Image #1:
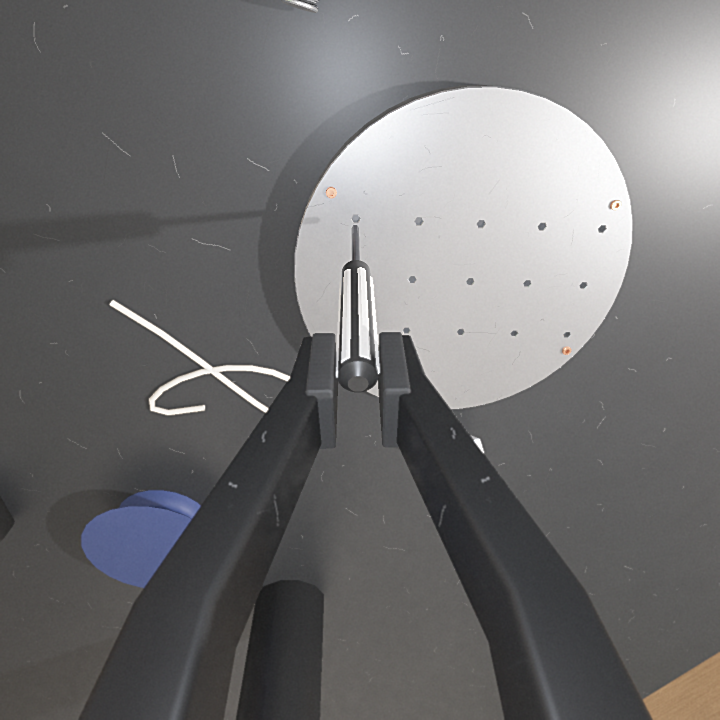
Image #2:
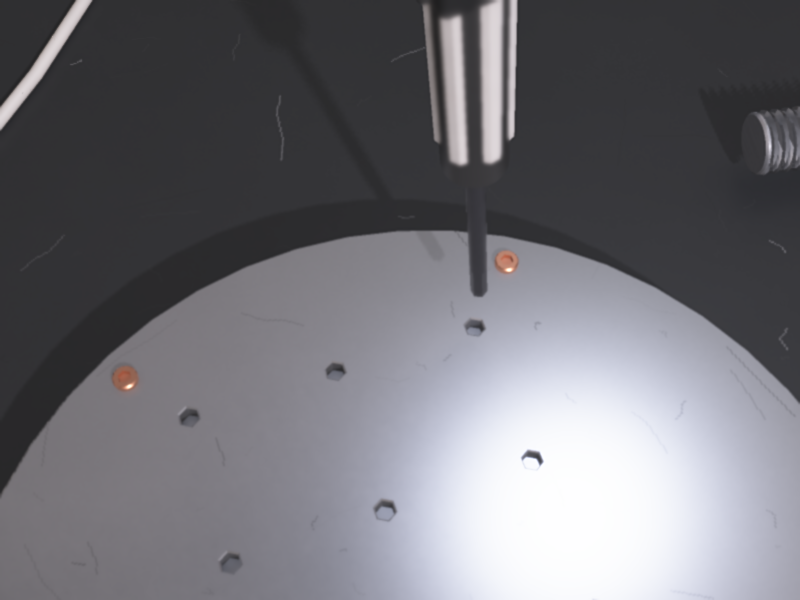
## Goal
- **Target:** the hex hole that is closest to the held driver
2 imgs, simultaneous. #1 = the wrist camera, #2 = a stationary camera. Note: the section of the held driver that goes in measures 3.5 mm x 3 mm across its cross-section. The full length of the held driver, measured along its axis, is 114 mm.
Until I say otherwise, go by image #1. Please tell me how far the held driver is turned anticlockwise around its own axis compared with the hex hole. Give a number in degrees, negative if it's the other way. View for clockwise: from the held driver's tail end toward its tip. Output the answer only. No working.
3
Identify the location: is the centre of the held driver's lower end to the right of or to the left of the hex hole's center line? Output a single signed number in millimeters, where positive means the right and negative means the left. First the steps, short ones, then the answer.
Tip at x=355, y=227, hex hole at x=355, y=218
Gap along the axis ≈ 15.3 mm
Pushed straight in, it lands at x=354, y=219
Its miss has a component of 1.1 px to the left
Scale that way ≈ 1.97 px/mm
Offset = 1.1 / 1.97 = 0.6 mm
Answer: -0.6
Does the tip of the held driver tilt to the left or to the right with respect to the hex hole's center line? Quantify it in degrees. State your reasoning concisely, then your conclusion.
Tip at x=355, y=227
50 mm back along its center line: x=356, y=276
If it were straight, that would be at x=358, y=265
The difference has a component of 3.0 px to the left
At about 2.58 px/mm, that's 3.0 / 2.58 = 1.2 mm
Its tail end leans asin(1.2 / 50) = 1° that way, so its tip points to the right
Answer: right, 1°
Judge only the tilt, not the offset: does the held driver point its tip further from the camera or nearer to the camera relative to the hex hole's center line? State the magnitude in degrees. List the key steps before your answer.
If it were straight, the held driver would be seen about 16° from end-on
It's seen about 21° from end-on
Its tail end leans 21 - 16 = 5° further from the camera, so its tip points nearer to the camera
Answer: nearer, 5°
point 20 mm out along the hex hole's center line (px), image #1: x=356, y=230
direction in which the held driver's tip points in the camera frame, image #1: [-0.02, -0.61, 0.80]
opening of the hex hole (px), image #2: x=474, y=326
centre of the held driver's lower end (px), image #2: x=478, y=290
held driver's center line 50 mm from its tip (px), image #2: x=474, y=149
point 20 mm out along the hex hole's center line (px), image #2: x=481, y=281
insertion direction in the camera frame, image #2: [-0.01, 0.48, 0.88]
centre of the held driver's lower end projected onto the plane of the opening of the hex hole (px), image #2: x=473, y=324
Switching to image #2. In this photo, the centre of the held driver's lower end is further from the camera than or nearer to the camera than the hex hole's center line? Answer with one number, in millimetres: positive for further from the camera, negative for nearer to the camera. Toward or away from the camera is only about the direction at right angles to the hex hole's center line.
0.5
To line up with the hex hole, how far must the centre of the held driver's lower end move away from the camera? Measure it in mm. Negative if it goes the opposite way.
-0.5
